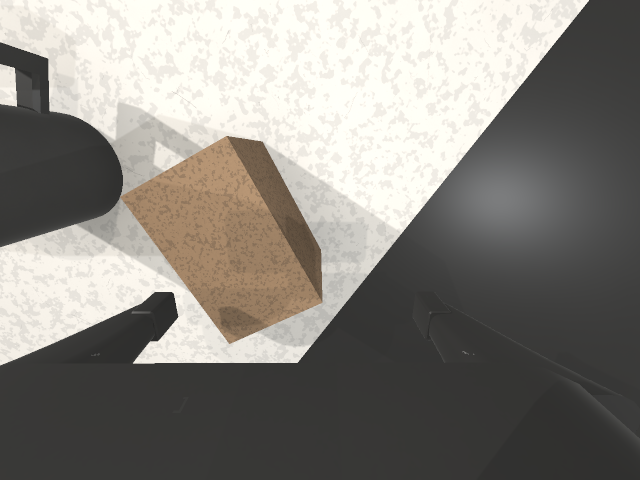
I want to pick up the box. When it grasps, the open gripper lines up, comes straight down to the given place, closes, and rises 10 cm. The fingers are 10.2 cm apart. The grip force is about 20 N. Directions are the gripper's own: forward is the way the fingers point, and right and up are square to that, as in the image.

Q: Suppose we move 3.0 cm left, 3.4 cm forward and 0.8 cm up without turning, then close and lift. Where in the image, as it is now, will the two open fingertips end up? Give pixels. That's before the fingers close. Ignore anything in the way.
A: (148, 257) and (338, 257)

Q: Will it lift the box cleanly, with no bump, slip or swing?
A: Yes

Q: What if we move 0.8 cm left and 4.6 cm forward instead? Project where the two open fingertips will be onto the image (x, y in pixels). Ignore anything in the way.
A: (202, 262) and (373, 262)

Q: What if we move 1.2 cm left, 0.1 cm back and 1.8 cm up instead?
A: (138, 268) and (388, 268)

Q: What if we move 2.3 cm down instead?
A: (185, 348) and (407, 347)

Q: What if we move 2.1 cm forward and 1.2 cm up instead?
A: (193, 261) and (402, 261)

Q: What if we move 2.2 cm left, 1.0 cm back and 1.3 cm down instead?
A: (115, 345) and (364, 344)

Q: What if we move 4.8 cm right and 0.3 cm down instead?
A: (288, 311) and (521, 311)

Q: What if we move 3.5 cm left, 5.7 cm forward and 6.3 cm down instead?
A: (182, 338) and (327, 338)

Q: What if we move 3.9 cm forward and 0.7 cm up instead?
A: (209, 256) and (391, 255)
